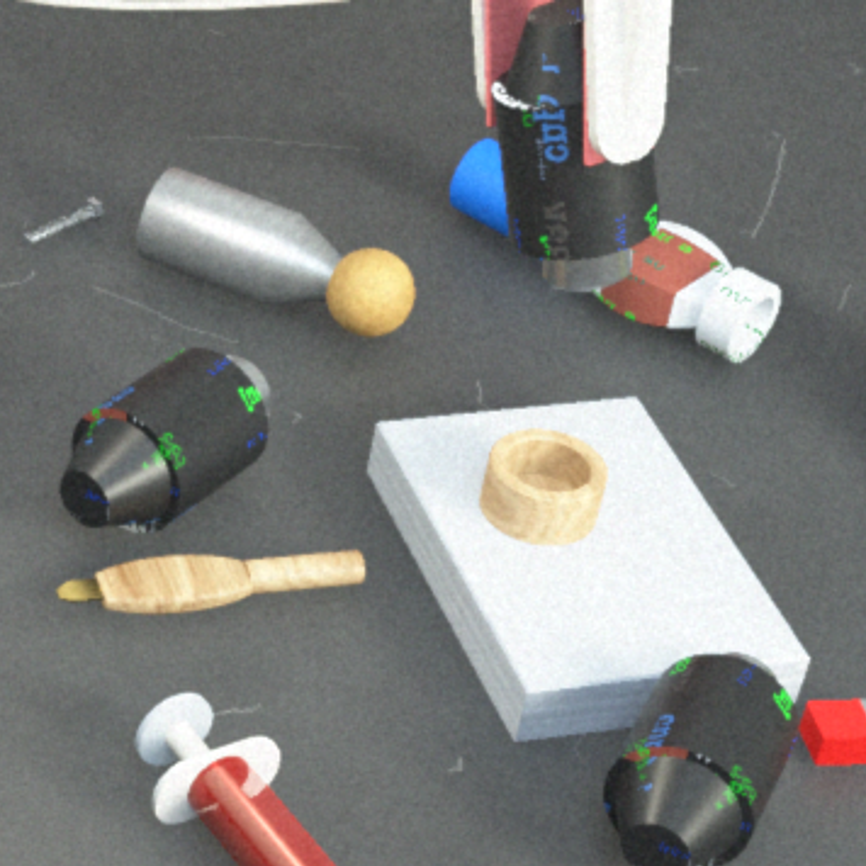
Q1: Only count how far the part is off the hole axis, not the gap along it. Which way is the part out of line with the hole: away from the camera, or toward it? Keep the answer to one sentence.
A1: It is out of line away from the camera.
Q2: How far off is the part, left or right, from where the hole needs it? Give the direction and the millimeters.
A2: 2 mm left
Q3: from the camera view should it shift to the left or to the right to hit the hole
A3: to the right
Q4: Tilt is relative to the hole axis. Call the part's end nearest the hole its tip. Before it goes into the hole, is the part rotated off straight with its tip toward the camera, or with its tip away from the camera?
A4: It's rotated with its tip toward the camera.
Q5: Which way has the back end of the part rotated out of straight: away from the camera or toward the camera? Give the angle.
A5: Away from the camera, 6°
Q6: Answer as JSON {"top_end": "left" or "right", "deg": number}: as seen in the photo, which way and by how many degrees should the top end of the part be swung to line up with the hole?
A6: {"top_end": "right", "deg": 18}
